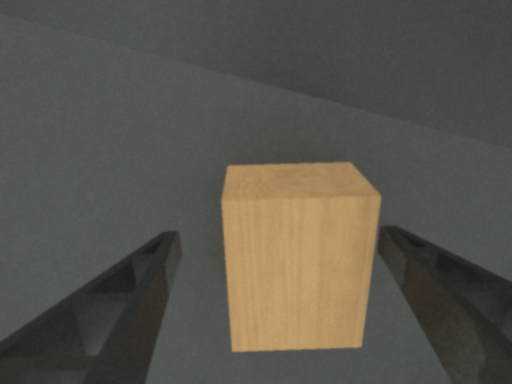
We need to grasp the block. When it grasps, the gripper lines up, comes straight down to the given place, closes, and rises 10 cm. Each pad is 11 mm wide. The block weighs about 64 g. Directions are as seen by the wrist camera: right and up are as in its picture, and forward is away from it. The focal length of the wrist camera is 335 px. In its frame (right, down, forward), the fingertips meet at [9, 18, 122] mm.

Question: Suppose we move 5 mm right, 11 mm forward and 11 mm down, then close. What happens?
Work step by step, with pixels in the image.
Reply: Open fingertips: [200, 267] and [381, 262]
Their height above the table: 17 mm
Way in: clear.
The fingers overlap it by 17 mm from their tips.
Width at the pads: 48 mm
Once gripped, the pads press on it head-on.
Weight: about 64 g
Center of mass: [292, 254], 5 mm horizontally from the middle of where it's gripped
The pads can hold that.
Answer: It's held firmly, and lifts cleanly.

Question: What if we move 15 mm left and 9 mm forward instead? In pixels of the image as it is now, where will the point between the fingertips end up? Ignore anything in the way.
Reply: [241, 237]

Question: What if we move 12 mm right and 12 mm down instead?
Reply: [313, 273]

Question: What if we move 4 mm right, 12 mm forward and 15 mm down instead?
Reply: [288, 274]

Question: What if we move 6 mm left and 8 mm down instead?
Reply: [264, 261]
